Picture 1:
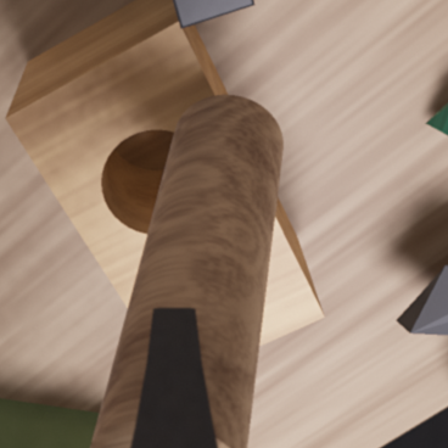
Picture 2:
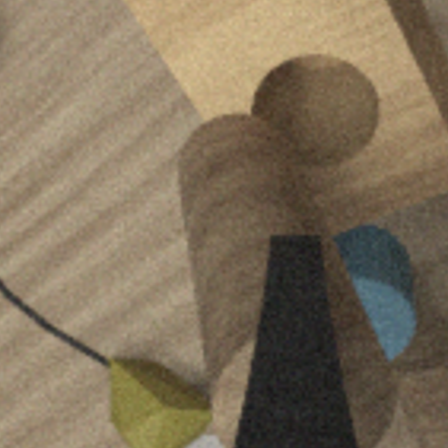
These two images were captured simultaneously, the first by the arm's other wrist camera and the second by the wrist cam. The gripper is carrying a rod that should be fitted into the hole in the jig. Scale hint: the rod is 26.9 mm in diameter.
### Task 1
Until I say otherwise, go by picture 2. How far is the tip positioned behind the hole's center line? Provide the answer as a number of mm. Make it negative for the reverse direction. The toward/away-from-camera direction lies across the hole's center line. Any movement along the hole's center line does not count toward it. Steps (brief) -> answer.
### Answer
Picture 2: tip at [236, 168], hole at [315, 113]
Picture 1: tip at [229, 140], hole at [156, 184]
Let g be the gap along the axis, d the offset away from picture 2's camera, and s the offset to the right in picture 2
s ≈ -16.7 mm
In picture 2 it looks 12.9 mm out along the axis: 0.52 g + 0.85 d + 0.06 s = 12.9
In picture 1 it looks -9.8 mm out along the axis: 0.38 g - 0.92 d - 0.1 s = -9.8
Solving: g = 3.8 mm, d = 14.0 mm
=> 14.0
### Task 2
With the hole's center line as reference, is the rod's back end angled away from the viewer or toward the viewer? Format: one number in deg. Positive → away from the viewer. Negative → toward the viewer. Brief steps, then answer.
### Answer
If it were straight, the rod would be seen about 35° from end-on
It's seen about 21° from end-on
Its back end leans 35 - 21 = 14° toward the viewer, so its tip points away from the viewer
=> -14
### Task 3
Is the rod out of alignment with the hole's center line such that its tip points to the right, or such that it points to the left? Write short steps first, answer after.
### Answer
Tip at [236, 168]
30 mm back along its center line: [251, 219]
If it were straight, that would be at [225, 252]
The difference has a component of 23.6 px to the right
At about 4.92 px/mm, that's 23.6 / 4.92 = 4.8 mm
Its back end leans asin(4.8 / 30) = 9° that way, so its tip points to the left
=> left
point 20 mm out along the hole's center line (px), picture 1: [157, 217]
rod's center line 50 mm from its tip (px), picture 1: [202, 278]
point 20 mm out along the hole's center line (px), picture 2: [314, 164]
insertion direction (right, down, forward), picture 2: [0.03, -0.68, 0.74]
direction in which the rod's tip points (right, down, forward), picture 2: [-0.15, -0.47, 0.87]
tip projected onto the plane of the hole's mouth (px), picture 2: [237, 159]
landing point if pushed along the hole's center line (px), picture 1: [227, 135]
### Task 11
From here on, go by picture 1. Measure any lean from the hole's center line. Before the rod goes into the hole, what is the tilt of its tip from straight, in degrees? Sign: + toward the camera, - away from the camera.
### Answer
+13°
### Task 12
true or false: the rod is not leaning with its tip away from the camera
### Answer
true
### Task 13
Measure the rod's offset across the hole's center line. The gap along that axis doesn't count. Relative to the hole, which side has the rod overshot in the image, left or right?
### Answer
Right
